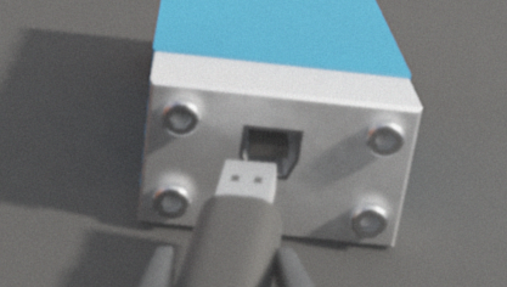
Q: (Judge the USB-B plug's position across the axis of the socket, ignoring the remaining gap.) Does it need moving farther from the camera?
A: No.

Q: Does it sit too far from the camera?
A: Yes.

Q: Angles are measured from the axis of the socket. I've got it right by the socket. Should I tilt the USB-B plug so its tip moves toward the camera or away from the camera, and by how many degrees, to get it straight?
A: Tip away from the camera, 2°

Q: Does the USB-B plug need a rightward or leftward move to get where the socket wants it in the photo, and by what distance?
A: Rightward, 3 mm

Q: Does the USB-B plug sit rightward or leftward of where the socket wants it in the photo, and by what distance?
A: Leftward, 3 mm

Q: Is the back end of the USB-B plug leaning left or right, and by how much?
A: Left, 9°

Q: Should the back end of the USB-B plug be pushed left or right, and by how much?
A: Right, 9°

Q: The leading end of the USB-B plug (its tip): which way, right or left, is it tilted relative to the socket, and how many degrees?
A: Right, 9°

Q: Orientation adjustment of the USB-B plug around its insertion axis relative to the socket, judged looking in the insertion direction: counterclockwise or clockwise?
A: clockwise

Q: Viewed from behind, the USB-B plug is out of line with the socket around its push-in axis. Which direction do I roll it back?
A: Clockwise
